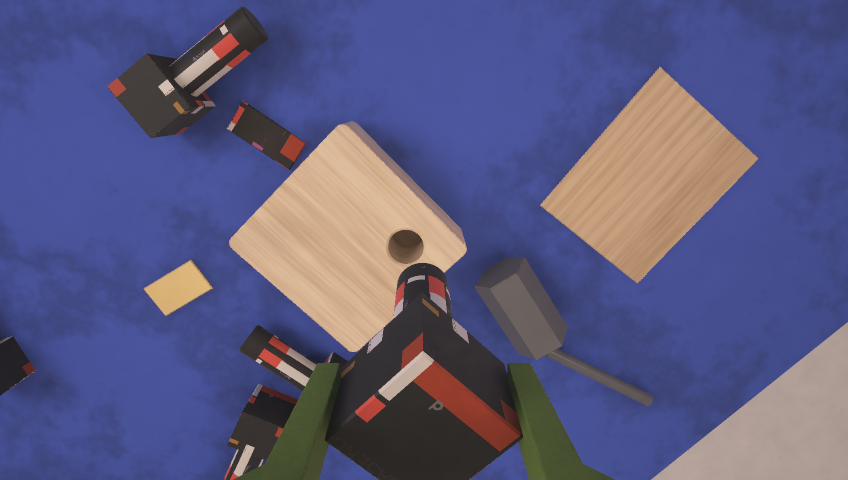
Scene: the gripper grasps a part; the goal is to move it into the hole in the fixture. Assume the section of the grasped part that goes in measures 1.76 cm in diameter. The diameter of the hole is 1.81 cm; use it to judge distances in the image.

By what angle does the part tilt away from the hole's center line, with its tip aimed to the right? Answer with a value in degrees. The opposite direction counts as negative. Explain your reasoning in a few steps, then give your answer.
Tip at (422, 285)
50 mm back along its center line: (423, 372)
If it were straight, that would be at (422, 363)
The difference has a component of 2.1 px to the right
At about 4.13 px/mm, that's 2.1 / 4.13 = 0.5 mm
Its tail end leans asin(0.5 / 50) = 1° that way, so its tip points to the left
So: -1
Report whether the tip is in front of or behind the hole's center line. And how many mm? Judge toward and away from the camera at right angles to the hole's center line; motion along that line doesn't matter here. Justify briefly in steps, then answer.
Tip at (422, 285), hole at (405, 247)
Gap along the axis ≈ 75.3 mm
Pushed straight in, it lands at (423, 228)
Its miss has a component of 20.5 px toward the viewer
Scale that way ≈ 1.92 px/mm
Offset = 20.5 / 1.92 = 10.7 mm
So: In front, 10.7 mm
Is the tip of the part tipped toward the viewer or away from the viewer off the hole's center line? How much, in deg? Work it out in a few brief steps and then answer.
If it were straight, the part would be seen about 22° from end-on
It's seen about 25° from end-on
Its tail end leans 25 - 22 = 3° away from the viewer, so its tip points toward the viewer
So: Toward, 3 degrees
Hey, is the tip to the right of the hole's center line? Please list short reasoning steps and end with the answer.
Tip at (422, 285), hole at (405, 247)
Gap along the axis ≈ 75.3 mm
Pushed straight in, it lands at (423, 228)
Its miss has a component of 15.9 px to the right
Scale that way ≈ 2.0 px/mm
Offset = 15.9 / 2.0 = 8.0 mm
So: Yes
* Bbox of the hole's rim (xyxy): [388, 230, 423, 264]
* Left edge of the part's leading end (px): (399, 284)
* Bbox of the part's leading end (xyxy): [399, 264, 445, 306]
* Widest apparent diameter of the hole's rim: 36 px
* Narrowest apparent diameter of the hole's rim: 34 px
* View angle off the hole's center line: 18 degrees
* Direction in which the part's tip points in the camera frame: [-0.01, -0.33, 0.94]
